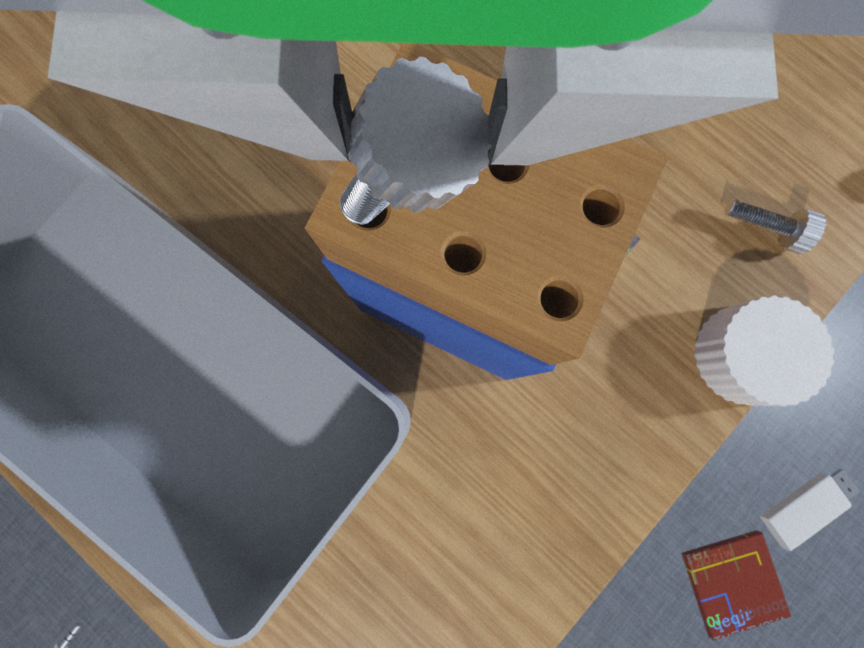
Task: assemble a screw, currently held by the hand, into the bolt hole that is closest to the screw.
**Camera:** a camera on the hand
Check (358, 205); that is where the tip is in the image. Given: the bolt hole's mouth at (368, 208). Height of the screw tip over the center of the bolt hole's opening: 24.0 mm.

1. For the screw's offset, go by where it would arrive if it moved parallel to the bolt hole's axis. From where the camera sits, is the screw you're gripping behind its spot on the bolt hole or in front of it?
In front
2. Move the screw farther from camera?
Yes
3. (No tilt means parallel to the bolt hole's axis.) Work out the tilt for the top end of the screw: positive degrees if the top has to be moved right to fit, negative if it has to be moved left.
-20°
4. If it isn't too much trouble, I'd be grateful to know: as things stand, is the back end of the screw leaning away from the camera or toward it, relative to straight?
Toward
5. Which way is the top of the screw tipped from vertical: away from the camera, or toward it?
toward
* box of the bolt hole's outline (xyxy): [349, 190, 387, 226]
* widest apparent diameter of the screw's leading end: 40 px
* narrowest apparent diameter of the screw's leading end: 36 px
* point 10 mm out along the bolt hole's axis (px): (364, 196)
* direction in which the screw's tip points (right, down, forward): [-0.38, 0.07, 0.92]
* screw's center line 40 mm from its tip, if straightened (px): (329, 124)
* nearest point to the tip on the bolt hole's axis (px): (357, 175)
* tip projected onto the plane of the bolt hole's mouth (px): (369, 233)
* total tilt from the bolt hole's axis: 22°
